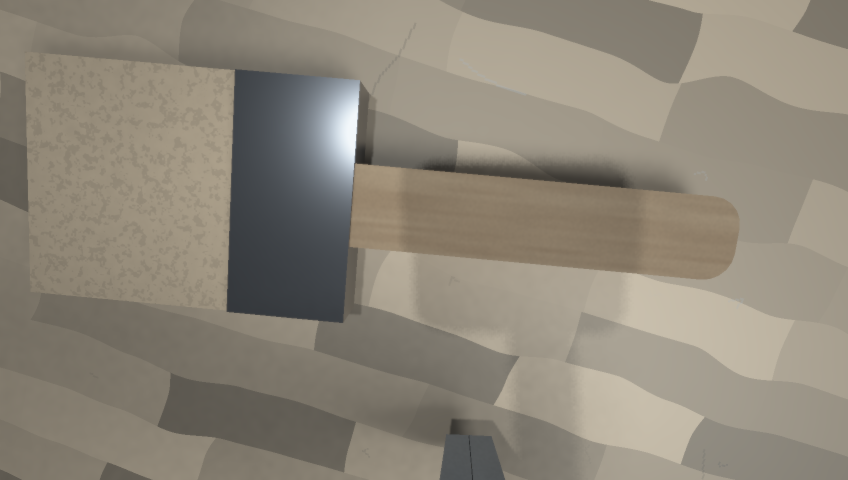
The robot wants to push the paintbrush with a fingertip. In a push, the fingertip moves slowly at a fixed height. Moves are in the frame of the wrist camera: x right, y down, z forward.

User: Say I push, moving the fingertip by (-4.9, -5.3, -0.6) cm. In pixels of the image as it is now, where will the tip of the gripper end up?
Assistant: (254, 229)

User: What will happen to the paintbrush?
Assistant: It slides, and turns clockwise by about 15° (seen from above).
